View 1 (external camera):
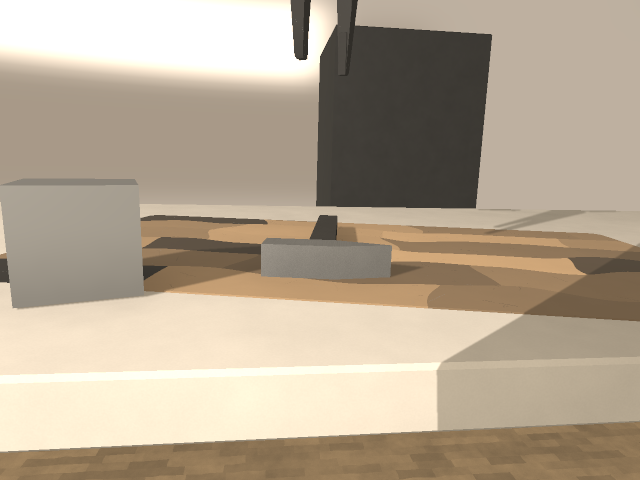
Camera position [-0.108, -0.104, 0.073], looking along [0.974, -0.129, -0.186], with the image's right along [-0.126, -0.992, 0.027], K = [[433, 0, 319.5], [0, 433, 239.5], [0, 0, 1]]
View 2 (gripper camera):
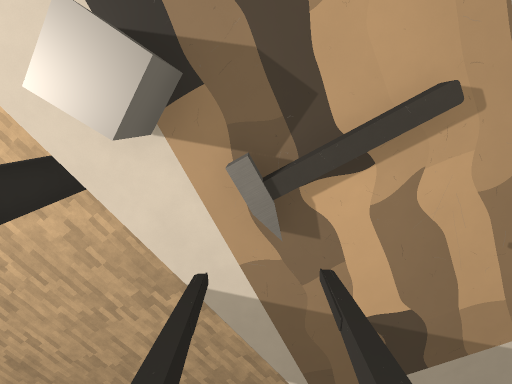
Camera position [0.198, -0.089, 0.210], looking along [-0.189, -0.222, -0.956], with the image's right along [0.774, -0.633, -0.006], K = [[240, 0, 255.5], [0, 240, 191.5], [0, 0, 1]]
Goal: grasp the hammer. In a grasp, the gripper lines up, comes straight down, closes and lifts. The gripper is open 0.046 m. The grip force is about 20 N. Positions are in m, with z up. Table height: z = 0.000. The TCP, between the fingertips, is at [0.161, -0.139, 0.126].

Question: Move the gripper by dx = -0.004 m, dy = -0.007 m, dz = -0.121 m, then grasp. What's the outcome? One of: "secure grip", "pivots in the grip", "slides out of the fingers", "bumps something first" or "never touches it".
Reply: secure grip

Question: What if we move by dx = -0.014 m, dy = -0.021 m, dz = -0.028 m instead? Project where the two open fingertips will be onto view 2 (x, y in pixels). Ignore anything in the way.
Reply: [225, 283] and [308, 280]

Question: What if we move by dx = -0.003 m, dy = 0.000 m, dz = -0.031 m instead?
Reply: [215, 244] and [300, 241]
